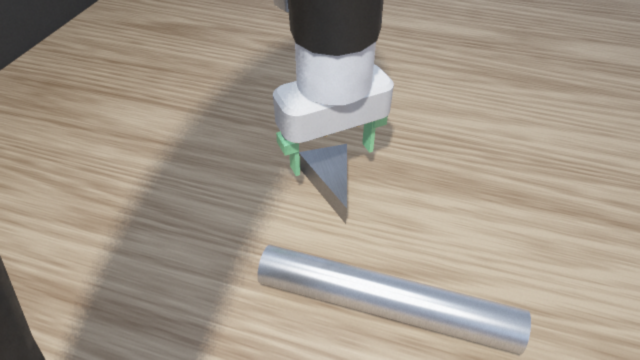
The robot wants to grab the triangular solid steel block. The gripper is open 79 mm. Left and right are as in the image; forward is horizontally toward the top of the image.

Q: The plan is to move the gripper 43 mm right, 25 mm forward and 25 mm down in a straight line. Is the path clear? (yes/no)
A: no
